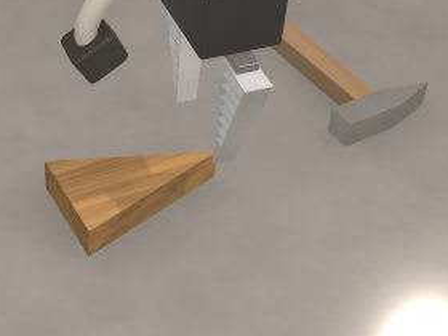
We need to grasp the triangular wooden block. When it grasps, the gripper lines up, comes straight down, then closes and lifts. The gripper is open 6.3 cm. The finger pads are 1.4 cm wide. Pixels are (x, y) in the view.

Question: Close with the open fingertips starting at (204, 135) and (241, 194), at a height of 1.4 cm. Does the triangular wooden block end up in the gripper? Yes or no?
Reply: Yes
